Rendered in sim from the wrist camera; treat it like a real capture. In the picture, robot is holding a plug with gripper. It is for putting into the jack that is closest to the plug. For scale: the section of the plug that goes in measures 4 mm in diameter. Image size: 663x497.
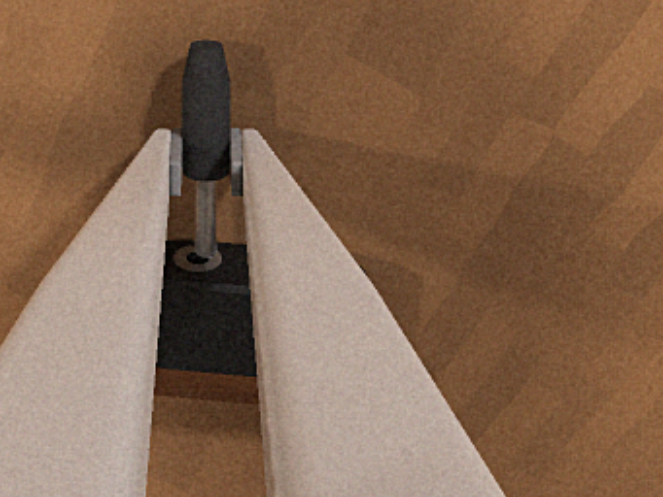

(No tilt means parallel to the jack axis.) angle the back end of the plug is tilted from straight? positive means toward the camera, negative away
-3°
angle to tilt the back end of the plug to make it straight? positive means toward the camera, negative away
+3°
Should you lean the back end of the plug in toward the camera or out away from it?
toward
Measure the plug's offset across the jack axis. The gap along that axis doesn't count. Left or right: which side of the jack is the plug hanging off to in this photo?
right
